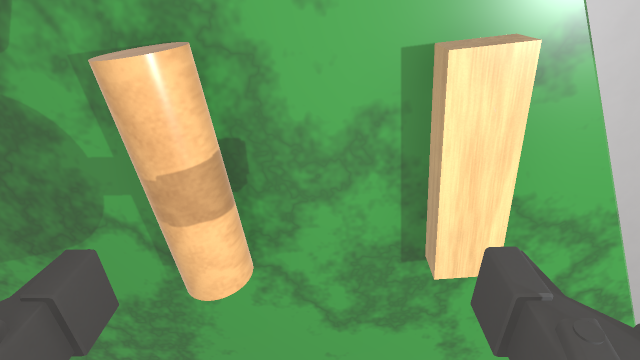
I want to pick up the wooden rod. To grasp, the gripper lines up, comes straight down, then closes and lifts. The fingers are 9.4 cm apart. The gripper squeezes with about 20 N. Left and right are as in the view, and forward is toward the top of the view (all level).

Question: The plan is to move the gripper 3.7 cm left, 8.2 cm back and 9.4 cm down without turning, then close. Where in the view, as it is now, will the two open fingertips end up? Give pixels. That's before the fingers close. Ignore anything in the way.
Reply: (174, 263) and (327, 262)

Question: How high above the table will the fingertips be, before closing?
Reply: 1.4 cm

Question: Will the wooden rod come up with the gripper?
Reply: Yes.
